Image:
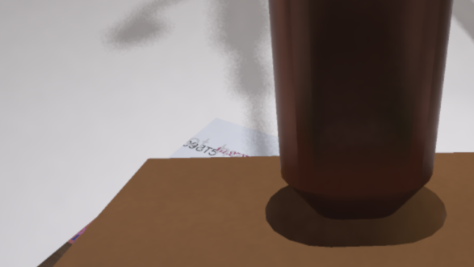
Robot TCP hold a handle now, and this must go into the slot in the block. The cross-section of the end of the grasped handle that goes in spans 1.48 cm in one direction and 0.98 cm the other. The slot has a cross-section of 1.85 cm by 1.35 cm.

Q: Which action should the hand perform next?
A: It's lined up and straight, so slide it straight in.
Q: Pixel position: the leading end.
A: (355, 203)
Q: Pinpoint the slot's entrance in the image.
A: (355, 205)
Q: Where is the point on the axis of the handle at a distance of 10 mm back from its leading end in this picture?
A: (357, 109)
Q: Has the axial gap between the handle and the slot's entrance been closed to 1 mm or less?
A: yes
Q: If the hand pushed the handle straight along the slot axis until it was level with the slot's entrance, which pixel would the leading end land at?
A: (355, 205)
